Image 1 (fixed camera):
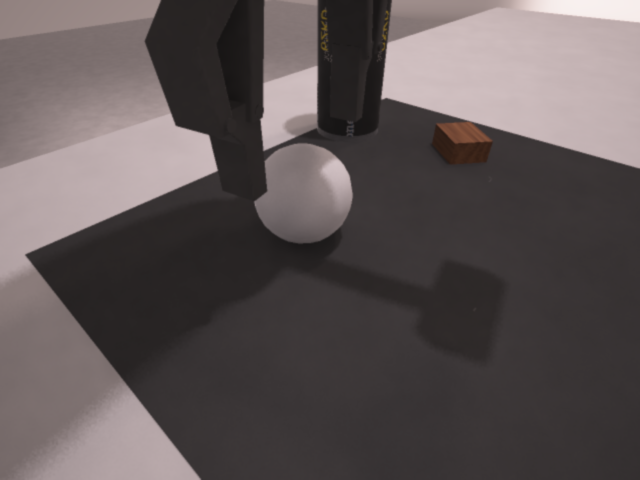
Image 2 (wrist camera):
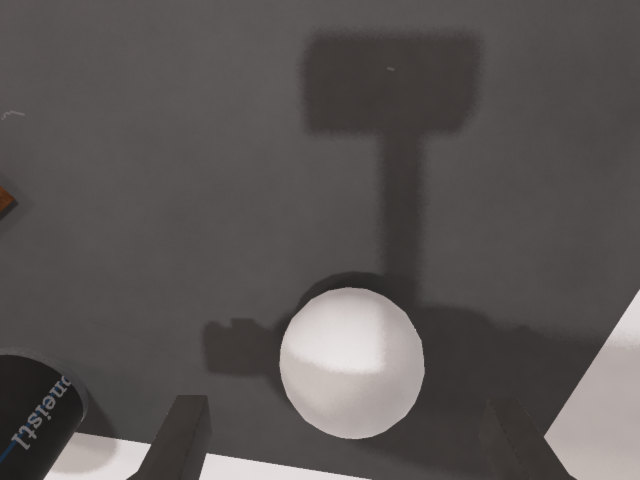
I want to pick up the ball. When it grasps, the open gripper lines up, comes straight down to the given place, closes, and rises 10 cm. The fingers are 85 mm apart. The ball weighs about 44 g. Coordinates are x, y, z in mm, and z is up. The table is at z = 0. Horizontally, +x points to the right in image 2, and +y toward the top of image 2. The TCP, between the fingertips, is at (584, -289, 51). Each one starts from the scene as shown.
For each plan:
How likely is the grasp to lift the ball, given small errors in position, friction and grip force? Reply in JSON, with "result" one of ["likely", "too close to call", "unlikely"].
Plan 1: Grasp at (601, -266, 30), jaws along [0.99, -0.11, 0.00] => {"result": "unlikely"}
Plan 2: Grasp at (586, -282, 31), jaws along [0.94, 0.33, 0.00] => {"result": "likely"}
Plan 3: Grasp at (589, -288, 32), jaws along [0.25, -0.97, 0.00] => {"result": "likely"}
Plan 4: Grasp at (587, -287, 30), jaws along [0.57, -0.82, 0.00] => {"result": "likely"}
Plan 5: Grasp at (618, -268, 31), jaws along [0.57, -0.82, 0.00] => {"result": "unlikely"}
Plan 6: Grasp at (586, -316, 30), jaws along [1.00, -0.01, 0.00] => {"result": "unlikely"}
